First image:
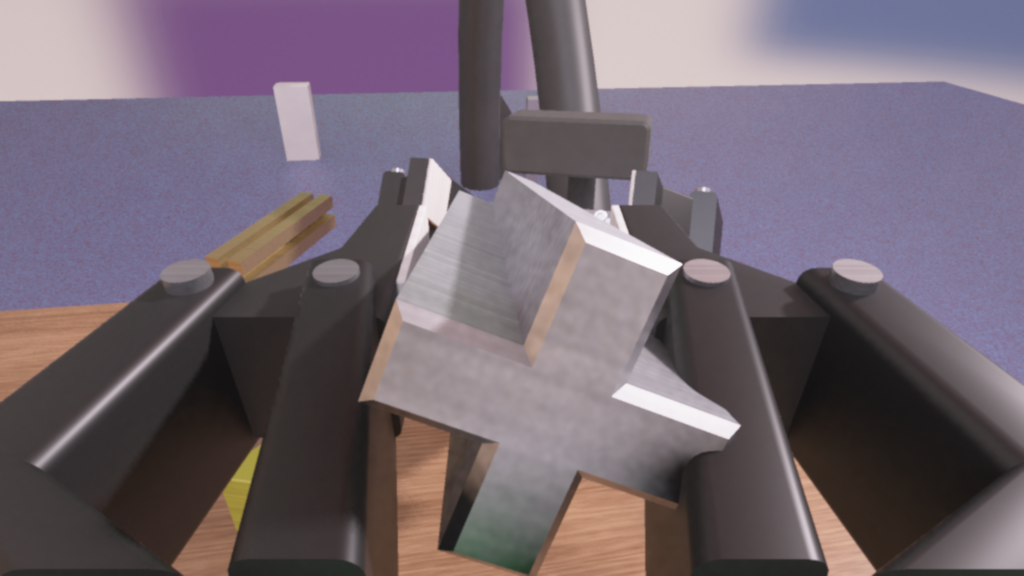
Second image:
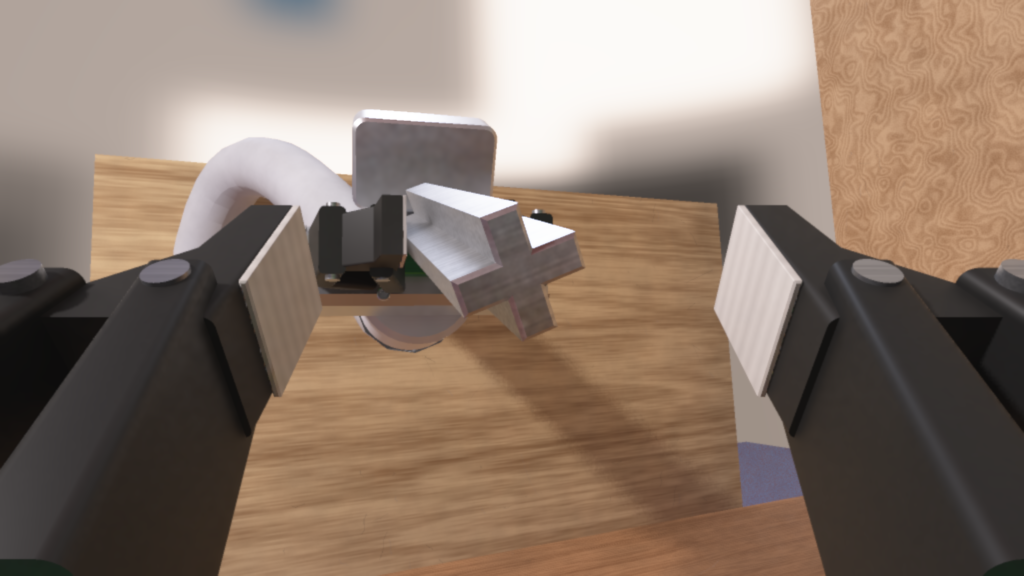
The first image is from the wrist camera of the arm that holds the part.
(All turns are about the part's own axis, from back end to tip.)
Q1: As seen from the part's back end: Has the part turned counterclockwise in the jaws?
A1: no

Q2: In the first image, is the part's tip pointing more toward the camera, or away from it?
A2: away

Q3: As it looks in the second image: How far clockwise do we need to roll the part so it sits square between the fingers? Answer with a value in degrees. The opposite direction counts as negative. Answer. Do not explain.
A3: +22

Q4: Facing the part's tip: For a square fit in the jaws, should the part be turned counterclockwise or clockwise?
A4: clockwise

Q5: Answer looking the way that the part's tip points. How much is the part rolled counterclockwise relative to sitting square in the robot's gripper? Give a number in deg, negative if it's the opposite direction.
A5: -22

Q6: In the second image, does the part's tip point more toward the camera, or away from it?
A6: toward
